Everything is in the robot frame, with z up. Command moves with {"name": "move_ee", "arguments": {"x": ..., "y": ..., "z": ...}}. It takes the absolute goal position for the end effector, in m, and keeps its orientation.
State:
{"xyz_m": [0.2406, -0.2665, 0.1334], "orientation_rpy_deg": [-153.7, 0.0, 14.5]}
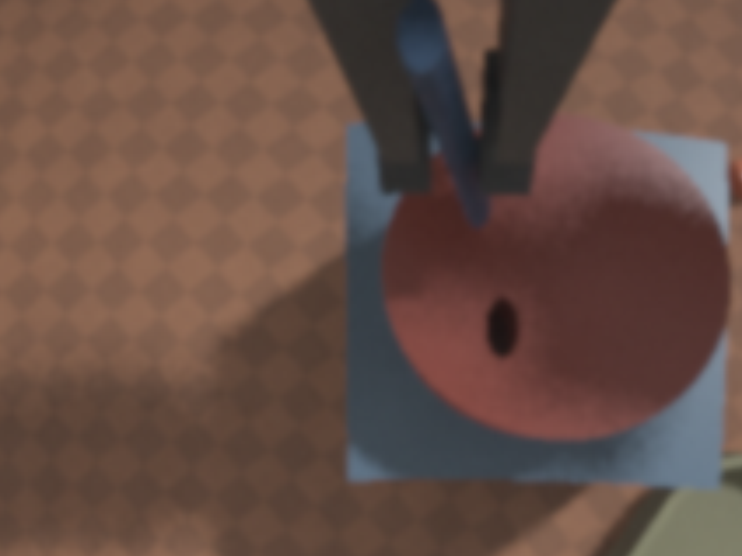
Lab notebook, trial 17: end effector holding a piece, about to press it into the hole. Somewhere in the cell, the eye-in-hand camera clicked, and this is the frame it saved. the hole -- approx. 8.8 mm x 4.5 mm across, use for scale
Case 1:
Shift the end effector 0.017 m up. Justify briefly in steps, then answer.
Now at [0.2406, -0.2665, 0.1334]
Move by [0.0000, 0.0000, 0.0170]
x: 0.2406 + 0.0000 = 0.2406
y: -0.2665 + 0.0000 = -0.2665
z: 0.1334 + 0.0170 = 0.1504
So: {"name": "move_ee", "arguments": {"x": 0.2406, "y": -0.2665, "z": 0.1504}}
